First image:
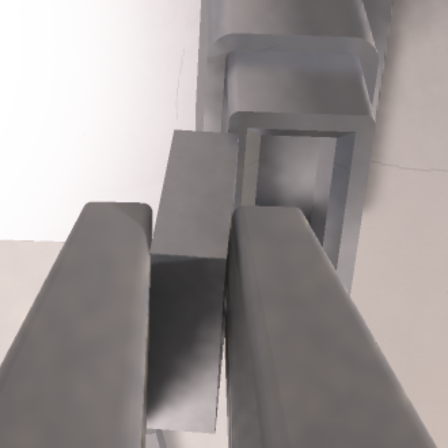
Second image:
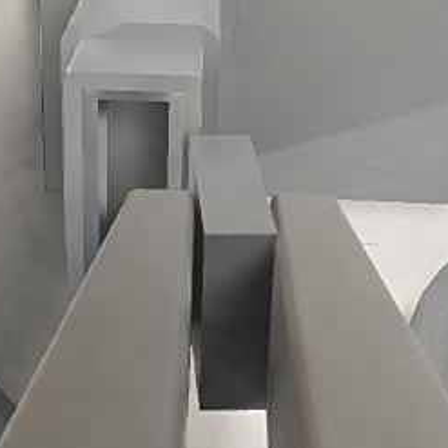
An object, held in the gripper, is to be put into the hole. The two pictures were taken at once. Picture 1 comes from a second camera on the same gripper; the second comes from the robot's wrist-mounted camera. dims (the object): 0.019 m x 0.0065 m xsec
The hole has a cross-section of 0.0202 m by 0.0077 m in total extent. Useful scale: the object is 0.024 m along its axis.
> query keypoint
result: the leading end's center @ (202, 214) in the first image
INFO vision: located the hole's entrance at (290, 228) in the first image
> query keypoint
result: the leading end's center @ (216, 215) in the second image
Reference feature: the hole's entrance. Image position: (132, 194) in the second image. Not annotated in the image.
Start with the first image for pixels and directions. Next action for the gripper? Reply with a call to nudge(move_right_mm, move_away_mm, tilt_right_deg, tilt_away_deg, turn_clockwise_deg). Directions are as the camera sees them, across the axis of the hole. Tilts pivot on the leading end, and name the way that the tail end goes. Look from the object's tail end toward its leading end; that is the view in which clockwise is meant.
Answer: nudge(9.1, 3.1, 4, 3, 0)
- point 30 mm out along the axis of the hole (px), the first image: (314, 420)
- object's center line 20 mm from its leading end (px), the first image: (187, 324)
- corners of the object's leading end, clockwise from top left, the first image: (174, 129), (239, 133), (228, 293), (168, 288)
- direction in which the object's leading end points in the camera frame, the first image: [0.09, -0.56, 0.83]
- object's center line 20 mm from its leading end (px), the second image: (233, 306)
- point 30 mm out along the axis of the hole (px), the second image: (109, 322)
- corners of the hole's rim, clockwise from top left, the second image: (96, 104), (168, 106), (165, 278), (97, 275)
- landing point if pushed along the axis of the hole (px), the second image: (216, 213)
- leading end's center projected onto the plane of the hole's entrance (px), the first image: (202, 210)
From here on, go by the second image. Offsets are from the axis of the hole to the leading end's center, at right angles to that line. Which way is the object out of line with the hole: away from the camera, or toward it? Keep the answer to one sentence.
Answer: It is out of line away from the camera.
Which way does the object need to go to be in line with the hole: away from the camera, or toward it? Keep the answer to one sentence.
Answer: It needs to go toward the camera.
